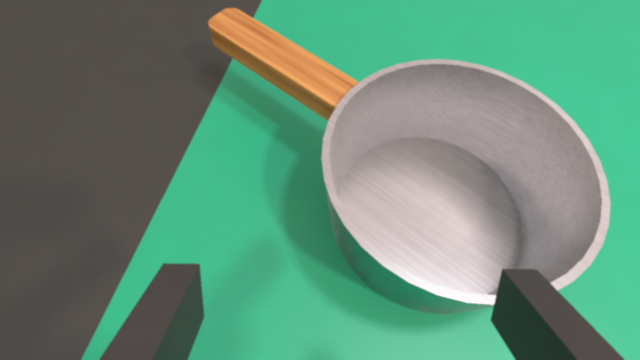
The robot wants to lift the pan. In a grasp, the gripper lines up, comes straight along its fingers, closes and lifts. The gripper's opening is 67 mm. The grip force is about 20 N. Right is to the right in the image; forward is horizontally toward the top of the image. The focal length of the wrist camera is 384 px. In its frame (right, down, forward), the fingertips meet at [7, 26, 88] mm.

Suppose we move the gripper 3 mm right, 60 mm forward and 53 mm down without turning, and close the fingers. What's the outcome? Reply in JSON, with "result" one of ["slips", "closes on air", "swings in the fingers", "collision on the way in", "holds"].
{"result": "slips"}

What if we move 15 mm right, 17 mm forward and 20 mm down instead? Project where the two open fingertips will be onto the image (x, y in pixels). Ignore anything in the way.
[279, 247] and [502, 251]
